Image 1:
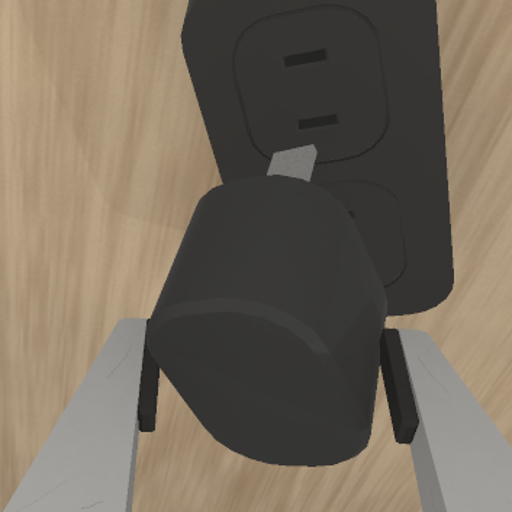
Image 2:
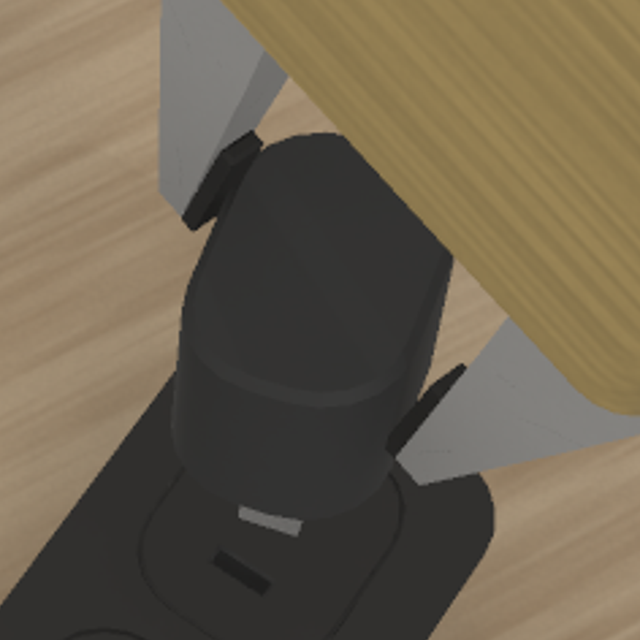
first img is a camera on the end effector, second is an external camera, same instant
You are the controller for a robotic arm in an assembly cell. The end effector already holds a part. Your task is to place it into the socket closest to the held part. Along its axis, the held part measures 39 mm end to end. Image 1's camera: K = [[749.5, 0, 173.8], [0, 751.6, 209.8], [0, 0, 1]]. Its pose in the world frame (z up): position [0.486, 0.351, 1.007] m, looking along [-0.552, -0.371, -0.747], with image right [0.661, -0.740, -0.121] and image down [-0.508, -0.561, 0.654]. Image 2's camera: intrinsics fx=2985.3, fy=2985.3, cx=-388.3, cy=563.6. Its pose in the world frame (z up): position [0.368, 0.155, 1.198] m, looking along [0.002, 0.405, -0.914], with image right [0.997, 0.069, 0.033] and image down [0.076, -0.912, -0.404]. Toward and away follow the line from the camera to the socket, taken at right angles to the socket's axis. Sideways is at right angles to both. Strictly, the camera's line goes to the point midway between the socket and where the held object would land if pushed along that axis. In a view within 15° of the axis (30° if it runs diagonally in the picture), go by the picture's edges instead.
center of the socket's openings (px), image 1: [311, 92]
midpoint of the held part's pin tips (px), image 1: [311, 183]
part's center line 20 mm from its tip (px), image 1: [286, 279]
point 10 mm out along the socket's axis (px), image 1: [312, 126]
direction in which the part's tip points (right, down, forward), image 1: [0.29, -0.67, 0.69]
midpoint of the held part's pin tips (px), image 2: [289, 474]
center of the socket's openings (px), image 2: [271, 529]
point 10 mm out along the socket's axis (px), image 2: [293, 491]
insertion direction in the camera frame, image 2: [-0.03, 0.40, 0.91]
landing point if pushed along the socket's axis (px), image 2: [247, 549]
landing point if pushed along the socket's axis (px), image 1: [309, 112]
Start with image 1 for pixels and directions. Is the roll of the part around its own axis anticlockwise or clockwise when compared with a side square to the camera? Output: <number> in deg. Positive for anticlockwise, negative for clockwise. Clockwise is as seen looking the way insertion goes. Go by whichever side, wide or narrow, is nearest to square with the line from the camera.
31.9
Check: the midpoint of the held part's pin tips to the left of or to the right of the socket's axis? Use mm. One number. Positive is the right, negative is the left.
-0.4
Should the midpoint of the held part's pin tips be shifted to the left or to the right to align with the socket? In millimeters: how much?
0.4 mm right
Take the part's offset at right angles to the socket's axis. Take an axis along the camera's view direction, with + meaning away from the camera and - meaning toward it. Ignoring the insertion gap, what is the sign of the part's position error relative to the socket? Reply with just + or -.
+
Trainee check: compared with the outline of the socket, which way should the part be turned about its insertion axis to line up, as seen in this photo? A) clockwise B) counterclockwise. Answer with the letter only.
A
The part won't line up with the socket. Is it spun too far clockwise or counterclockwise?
It's spun 11.8° too far counterclockwise.
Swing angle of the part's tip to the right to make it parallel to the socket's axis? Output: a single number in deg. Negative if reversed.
-10.3
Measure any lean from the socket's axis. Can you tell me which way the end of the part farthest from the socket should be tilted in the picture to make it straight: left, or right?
Right
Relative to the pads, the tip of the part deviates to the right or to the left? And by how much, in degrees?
14.1 degrees right
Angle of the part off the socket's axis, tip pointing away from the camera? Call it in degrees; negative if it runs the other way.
-1.4
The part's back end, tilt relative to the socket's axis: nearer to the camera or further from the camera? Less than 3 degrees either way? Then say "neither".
neither
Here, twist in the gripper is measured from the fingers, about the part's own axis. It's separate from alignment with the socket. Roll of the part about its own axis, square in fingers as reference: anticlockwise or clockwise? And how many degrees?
28.4 degrees anticlockwise
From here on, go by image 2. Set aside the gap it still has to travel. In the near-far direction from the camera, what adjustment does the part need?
Move it farther from the camera.
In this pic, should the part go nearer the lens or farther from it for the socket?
Farther
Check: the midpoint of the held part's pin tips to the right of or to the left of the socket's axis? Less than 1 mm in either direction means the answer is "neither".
left
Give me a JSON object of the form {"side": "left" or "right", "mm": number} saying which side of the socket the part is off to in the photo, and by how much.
{"side": "left", "mm": 1.2}
